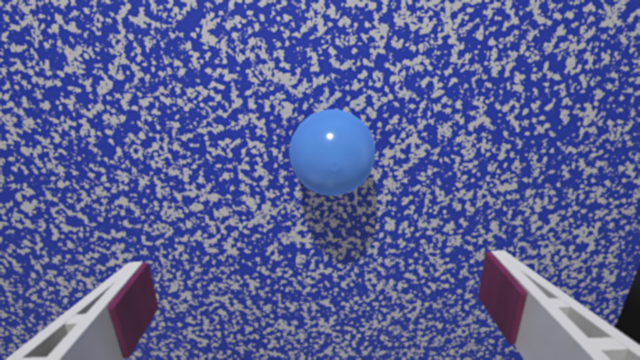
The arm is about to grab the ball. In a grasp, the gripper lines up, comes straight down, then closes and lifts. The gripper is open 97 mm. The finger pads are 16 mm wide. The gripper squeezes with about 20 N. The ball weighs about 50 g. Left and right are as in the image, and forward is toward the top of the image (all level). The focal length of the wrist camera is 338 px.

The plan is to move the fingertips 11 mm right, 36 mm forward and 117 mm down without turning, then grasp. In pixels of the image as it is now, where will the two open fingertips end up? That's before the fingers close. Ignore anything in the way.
(249, 103) and (415, 99)

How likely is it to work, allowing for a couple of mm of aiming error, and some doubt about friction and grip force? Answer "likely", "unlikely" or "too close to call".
unlikely
